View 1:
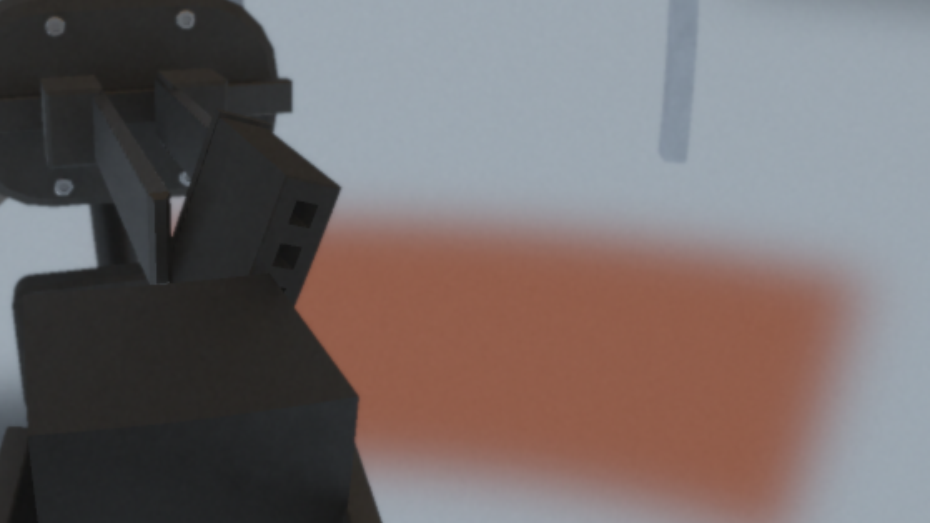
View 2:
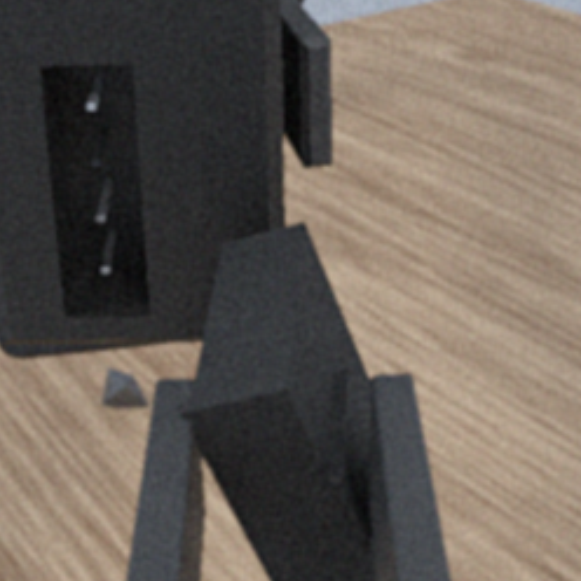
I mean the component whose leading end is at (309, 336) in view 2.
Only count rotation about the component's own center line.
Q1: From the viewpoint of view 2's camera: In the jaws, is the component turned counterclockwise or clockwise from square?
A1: counterclockwise
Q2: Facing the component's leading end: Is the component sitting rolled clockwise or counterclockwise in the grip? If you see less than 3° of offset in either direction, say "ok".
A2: clockwise
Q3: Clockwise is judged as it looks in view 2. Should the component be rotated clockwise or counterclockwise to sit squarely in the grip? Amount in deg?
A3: 19° clockwise
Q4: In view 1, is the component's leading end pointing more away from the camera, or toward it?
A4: toward
